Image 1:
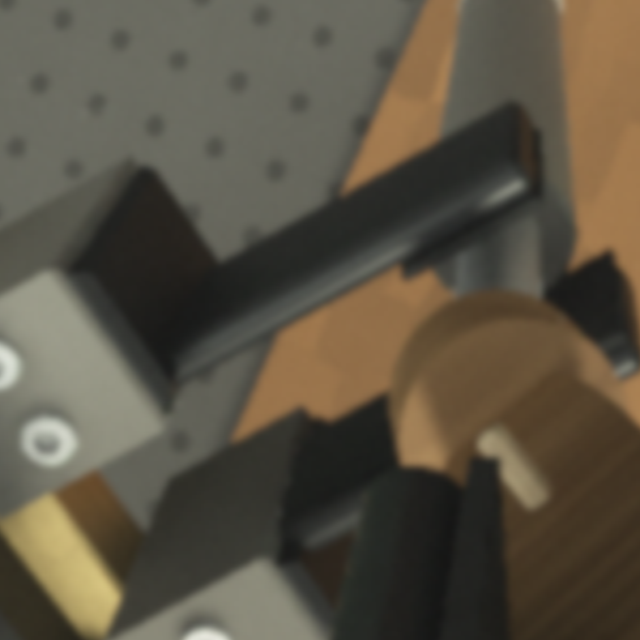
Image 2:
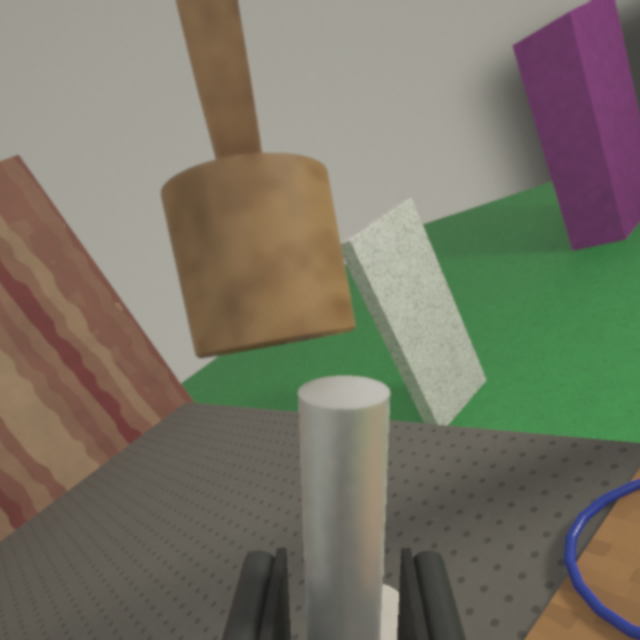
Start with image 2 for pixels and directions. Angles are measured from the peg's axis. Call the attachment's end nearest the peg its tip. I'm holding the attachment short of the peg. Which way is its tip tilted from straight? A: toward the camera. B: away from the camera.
A
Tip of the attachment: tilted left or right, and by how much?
Right by 9°
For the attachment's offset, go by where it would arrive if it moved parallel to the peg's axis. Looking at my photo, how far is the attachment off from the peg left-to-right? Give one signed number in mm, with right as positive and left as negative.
-5.7 mm
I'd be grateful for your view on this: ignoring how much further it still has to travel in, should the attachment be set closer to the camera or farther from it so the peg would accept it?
closer
